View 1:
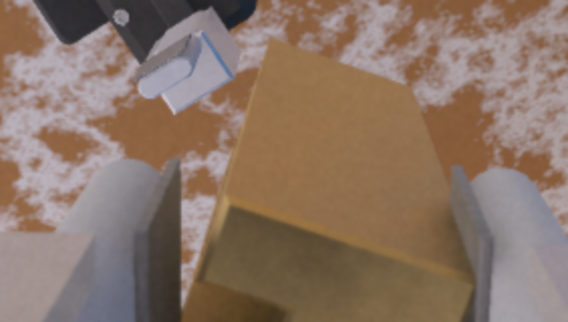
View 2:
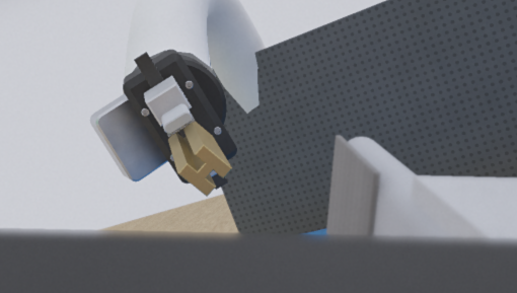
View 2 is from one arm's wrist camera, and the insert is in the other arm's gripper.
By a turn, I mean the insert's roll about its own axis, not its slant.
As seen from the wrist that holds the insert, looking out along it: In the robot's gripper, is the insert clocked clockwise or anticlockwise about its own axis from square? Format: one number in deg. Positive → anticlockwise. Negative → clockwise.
-18
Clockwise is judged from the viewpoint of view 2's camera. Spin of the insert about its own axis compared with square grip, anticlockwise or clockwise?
anticlockwise
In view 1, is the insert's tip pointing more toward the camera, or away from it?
away
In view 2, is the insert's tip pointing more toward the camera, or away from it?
toward
